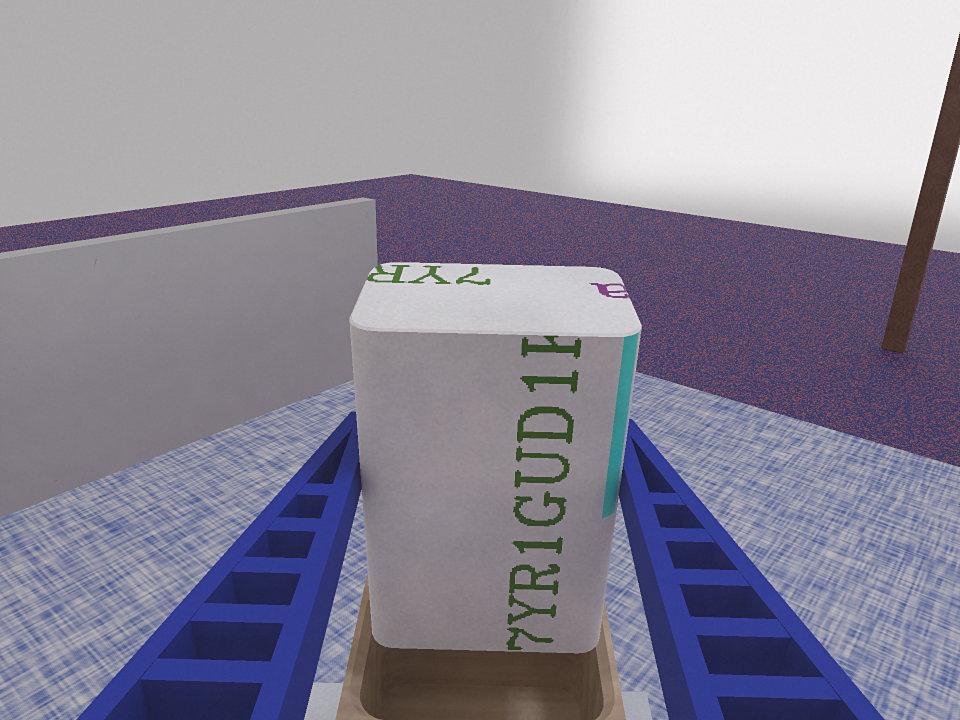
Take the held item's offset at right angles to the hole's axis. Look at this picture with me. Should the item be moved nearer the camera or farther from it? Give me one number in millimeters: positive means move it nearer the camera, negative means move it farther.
+7.5 mm
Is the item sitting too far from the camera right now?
Yes
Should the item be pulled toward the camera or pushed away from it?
pulled
